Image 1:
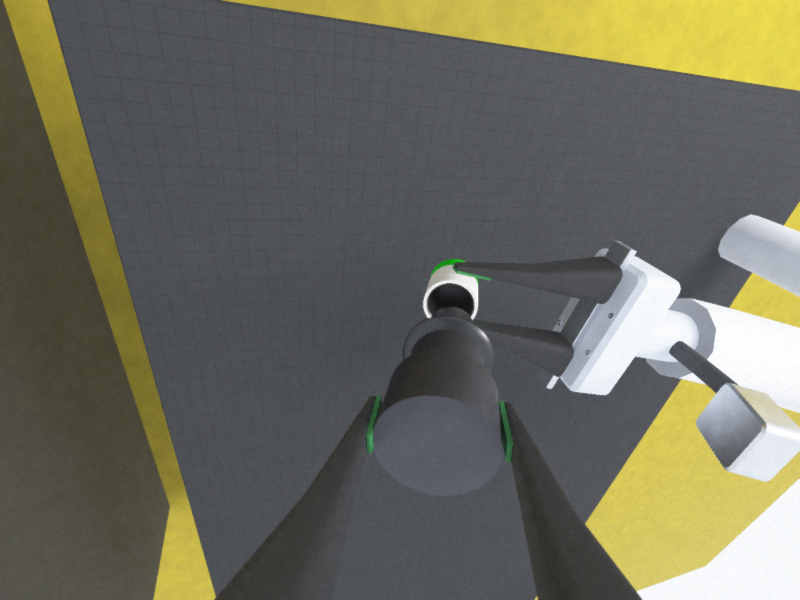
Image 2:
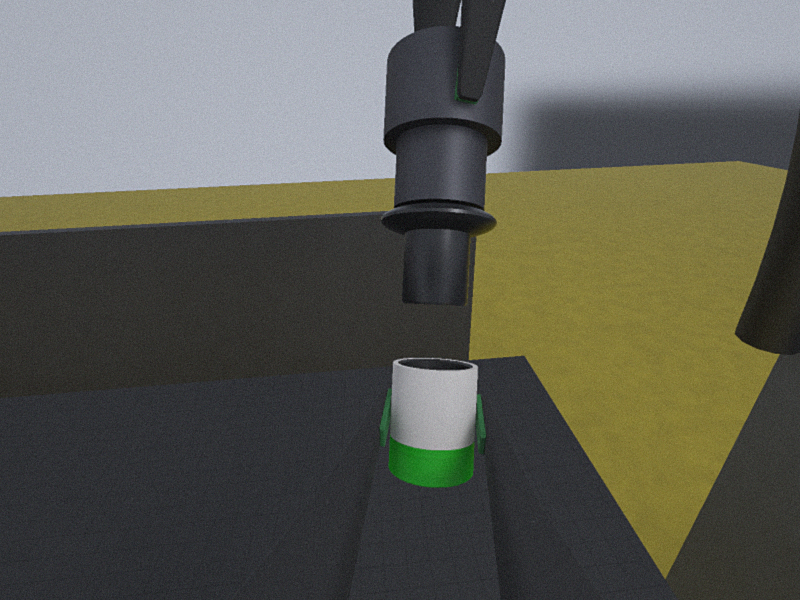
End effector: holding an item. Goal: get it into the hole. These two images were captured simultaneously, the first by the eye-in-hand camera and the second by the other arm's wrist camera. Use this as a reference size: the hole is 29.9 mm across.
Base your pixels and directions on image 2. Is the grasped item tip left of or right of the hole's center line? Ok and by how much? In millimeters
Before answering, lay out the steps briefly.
Tip at (434, 304), hole at (435, 364)
Gap along the axis ≈ 25.3 mm
Pushed straight in, it lands at (431, 364)
Its miss has a component of 3.5 px left
Scale that way ≈ 2.38 px/mm
Offset = 3.5 / 2.38 = 1.5 mm
=> left, 1.5 mm
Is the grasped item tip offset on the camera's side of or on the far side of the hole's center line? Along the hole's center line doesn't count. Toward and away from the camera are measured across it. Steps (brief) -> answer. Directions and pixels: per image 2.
Image 2: tip at (434, 304), hole at (435, 364)
Image 1: tip at (451, 326), hole at (450, 305)
Let g be the gap along the axis, d the offset away from image 2's camera, and s the offset to the right in image 2
s ≈ -1.5 mm
In image 2 it looks 24.6 mm out along the axis: 0.99 g + 0.15 d = 24.6
In image 1 it looks 2.5 mm across the axis (right is positive): -0.98 d + 0.22 s = 2.5
Solving: g = 25.3 mm, d = -2.9 mm
=> camera's side
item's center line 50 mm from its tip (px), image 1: (445, 373)
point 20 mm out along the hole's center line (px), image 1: (448, 318)
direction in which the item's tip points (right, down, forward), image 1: [0.18, -0.40, 0.90]
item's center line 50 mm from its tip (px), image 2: (439, 185)
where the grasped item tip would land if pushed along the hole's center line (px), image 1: (453, 308)
